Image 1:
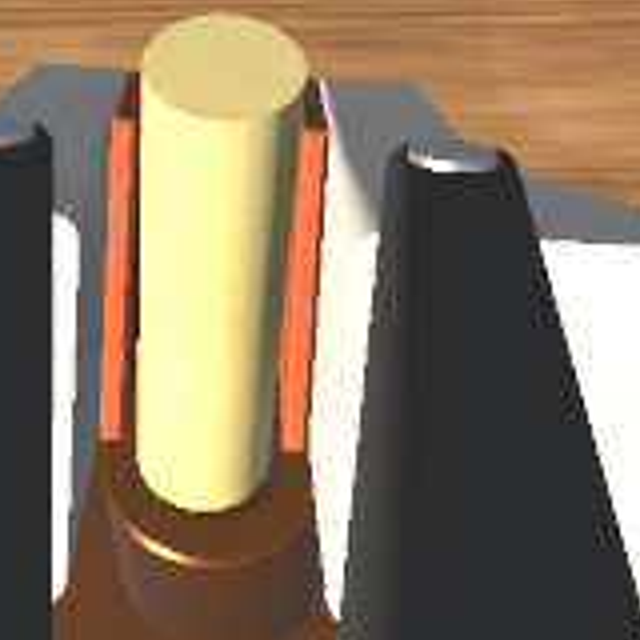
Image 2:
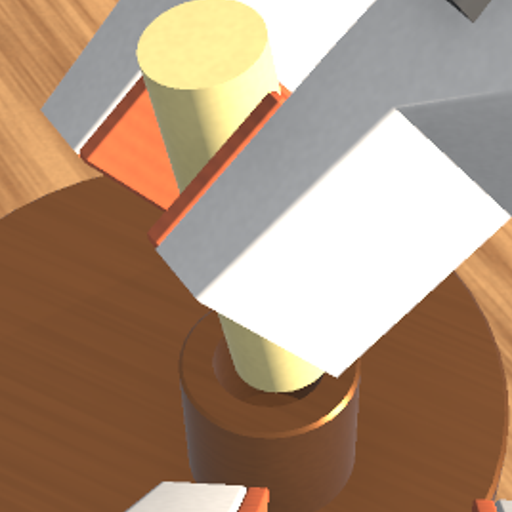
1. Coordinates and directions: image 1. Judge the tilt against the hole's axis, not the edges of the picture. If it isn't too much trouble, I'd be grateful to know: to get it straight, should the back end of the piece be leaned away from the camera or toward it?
Toward
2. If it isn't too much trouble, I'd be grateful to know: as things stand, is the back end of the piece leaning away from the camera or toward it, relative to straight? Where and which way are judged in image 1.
Away
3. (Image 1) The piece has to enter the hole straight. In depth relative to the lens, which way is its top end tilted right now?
Away from the lens
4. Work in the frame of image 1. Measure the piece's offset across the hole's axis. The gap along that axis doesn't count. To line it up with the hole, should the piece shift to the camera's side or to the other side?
the other side
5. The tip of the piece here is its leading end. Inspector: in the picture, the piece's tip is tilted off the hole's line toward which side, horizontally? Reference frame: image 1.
Left
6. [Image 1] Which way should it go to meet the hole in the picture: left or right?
Right
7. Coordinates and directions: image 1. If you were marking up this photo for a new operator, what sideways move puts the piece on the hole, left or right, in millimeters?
Right, 1.0 mm
